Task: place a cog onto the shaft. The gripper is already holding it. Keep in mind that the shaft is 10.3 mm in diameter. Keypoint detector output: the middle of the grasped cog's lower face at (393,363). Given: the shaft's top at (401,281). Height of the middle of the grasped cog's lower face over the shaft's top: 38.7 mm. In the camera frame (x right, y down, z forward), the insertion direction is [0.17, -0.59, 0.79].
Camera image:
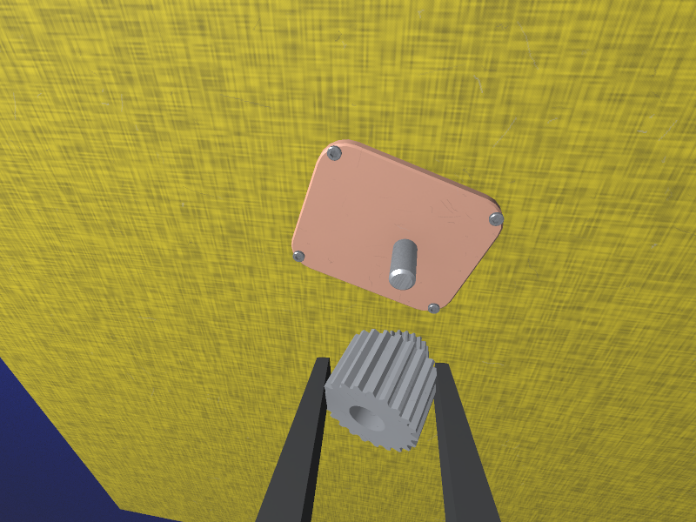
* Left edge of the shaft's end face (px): (391,280)
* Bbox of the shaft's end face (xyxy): [391, 273, 412, 289]
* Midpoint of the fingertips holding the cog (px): (381,369)
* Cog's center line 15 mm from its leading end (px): (373,404)
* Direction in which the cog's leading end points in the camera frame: [0.45, -0.60, 0.66]
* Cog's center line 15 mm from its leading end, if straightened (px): (389,405)
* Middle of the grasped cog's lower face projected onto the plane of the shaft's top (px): (401,283)
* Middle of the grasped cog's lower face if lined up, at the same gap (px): (393,361)

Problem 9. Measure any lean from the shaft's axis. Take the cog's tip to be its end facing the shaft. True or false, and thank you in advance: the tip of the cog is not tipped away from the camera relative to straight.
True

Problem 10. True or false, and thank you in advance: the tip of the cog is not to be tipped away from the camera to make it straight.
False

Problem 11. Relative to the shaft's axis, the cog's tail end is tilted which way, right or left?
Left

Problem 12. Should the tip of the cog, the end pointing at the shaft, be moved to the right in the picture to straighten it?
No

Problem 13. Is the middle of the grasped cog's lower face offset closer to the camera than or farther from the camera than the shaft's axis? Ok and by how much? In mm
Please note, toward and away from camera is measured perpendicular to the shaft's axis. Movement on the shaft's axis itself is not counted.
Farther, 0.7 mm
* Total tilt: 18°
